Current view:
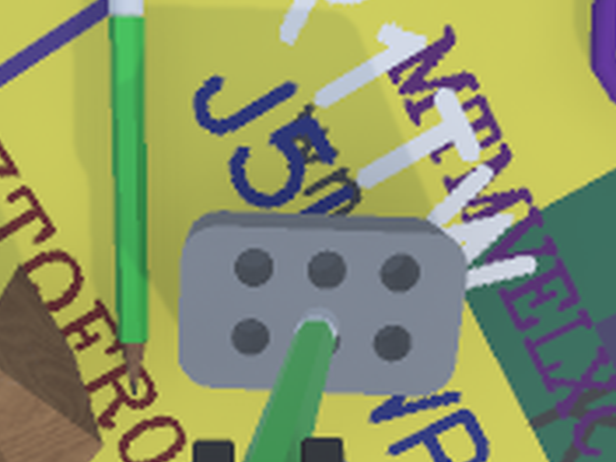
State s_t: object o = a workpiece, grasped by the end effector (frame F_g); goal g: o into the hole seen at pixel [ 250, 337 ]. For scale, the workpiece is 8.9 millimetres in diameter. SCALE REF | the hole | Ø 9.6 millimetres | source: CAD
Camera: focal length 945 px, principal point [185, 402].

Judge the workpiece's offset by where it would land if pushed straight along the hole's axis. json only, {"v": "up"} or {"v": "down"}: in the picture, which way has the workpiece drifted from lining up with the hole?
{"v": "up"}
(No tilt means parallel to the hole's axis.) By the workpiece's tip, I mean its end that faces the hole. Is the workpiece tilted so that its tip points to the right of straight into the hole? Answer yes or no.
yes
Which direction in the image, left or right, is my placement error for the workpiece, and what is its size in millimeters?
Right, 14.6 mm
